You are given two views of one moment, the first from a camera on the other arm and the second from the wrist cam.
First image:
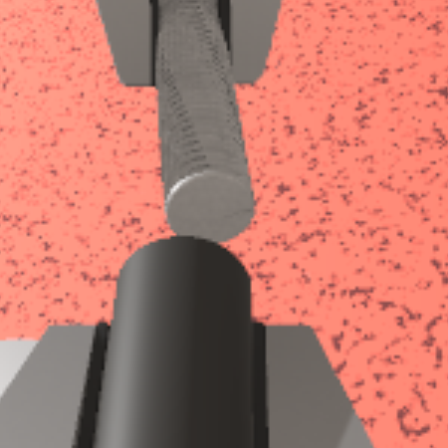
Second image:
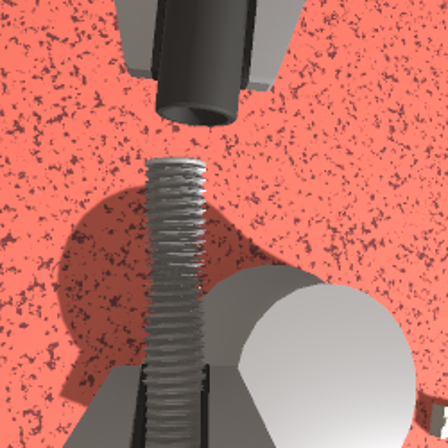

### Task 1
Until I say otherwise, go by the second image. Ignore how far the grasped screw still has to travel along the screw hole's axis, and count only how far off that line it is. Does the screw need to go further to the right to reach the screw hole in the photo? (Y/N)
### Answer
Y
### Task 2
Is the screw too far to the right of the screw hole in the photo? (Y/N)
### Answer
N
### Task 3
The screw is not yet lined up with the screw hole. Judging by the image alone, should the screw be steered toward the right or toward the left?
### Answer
Toward the right
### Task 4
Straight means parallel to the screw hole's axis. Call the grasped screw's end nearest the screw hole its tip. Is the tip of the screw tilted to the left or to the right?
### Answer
The tip is tilted to the left.
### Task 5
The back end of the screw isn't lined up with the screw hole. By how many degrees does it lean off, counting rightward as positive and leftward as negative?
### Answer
+6°
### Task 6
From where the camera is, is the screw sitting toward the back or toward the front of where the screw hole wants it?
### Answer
front
